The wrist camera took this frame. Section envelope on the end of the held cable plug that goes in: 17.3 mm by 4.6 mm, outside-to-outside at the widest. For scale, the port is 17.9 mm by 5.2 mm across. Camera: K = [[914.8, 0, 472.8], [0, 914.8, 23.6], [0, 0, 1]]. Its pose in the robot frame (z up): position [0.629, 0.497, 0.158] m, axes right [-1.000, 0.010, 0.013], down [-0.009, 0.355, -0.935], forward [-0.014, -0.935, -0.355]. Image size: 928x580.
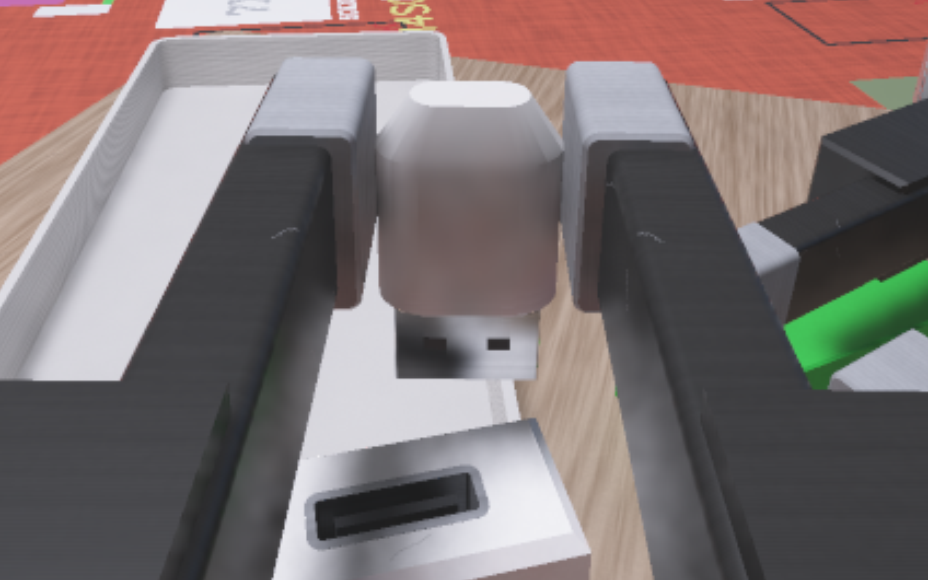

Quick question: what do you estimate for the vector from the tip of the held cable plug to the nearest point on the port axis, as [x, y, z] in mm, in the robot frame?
[7.7, 14.8, 0.0]
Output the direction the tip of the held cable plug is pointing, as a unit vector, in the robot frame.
[0.00, 0.00, -1.00]
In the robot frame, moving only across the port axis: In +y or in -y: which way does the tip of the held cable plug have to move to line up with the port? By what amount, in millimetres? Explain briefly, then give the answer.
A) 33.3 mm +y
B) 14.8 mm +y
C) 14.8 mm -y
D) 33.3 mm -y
Move right ≈ -8.2 mm, along [-1.00, -0.03, 0.00]
Move away from the camera ≈ -14.6 mm, along [0.03, -1.00, 0.00]
y: -8.2 × -0.03 + -14.6 × -1.0 = 14.8 mm
So: B
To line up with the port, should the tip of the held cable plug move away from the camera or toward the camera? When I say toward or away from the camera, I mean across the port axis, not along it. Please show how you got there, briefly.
Tip at (466, 367), port at (397, 505)
Gap along the axis ≈ 6.1 mm
Pushed straight in, it lands at (466, 406)
Its miss has a component of 97.2 px away from the camera
Scale that way ≈ 6.68 px/mm
Offset = 97.2 / 6.68 = 14.6 mm
So: Toward
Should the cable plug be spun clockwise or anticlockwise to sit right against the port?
anticlockwise
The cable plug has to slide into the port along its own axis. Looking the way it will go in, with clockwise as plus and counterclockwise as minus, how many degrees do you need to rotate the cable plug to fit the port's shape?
-14°
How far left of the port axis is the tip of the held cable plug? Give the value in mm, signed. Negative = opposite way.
-8.2
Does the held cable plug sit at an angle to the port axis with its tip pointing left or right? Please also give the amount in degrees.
0°
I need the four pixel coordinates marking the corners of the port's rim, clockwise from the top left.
(313, 501), (469, 471), (480, 509), (317, 542)
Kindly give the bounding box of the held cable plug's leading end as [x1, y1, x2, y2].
[395, 353, 537, 381]
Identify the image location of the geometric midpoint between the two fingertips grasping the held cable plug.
(469, 139)
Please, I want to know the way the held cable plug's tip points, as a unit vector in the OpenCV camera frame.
[-0.01, 0.93, 0.36]
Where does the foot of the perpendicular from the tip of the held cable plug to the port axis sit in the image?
(396, 463)
